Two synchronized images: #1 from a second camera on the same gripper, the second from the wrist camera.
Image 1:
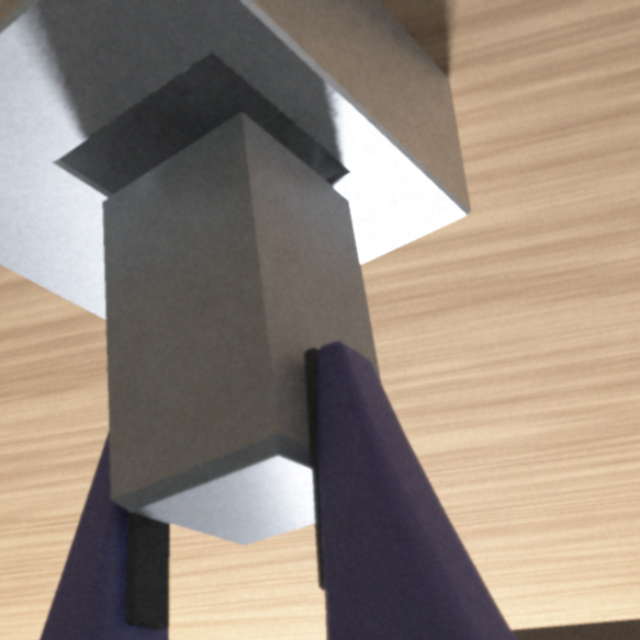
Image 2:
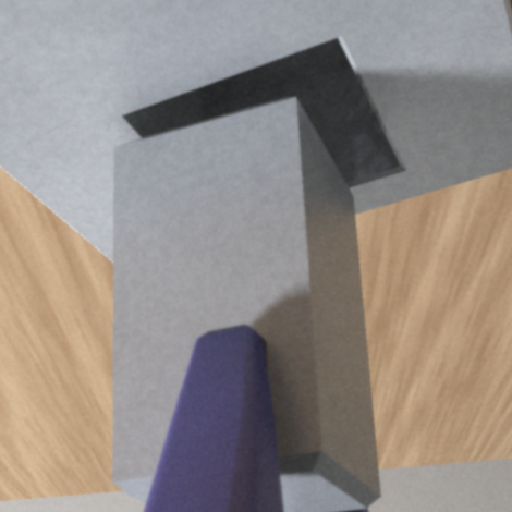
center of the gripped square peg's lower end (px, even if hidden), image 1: [226, 191]
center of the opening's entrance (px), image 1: [203, 167]
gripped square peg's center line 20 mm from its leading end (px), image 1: [243, 356]
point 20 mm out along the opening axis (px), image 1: [204, 333]
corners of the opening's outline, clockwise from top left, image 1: [57, 162], [211, 55], [346, 172], [197, 252]
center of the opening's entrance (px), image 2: [273, 144]
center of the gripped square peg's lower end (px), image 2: [239, 163]
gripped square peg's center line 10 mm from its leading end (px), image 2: [243, 250]
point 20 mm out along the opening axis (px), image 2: [291, 321]
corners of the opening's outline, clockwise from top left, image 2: [128, 117], [338, 41], [401, 169], [223, 224]
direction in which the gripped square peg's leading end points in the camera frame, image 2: [-0.05, -0.94, 0.33]
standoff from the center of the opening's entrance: 0.9 mm
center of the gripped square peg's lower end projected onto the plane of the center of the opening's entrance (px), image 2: [239, 155]
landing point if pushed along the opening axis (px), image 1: [226, 184]
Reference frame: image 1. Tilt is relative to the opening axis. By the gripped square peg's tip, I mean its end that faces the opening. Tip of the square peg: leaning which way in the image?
Left
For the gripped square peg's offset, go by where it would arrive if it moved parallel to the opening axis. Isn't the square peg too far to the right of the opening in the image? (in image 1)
Yes
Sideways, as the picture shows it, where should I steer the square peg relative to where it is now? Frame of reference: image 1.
Further left
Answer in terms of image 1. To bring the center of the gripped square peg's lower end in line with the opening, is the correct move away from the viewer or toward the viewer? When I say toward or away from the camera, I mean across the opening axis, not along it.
toward
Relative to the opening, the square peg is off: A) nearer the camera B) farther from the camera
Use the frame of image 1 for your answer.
B
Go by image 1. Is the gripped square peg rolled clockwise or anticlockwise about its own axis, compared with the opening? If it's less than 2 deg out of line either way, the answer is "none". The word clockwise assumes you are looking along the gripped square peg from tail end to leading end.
none
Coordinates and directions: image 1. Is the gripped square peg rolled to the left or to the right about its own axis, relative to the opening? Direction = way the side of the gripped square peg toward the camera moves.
right
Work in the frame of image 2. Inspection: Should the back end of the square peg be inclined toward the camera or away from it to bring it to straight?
The back end should be inclined 3.4° toward the camera.
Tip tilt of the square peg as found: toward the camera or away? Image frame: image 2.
As found, the tip is tilted 3.4° toward the camera.
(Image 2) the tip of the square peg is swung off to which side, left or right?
right
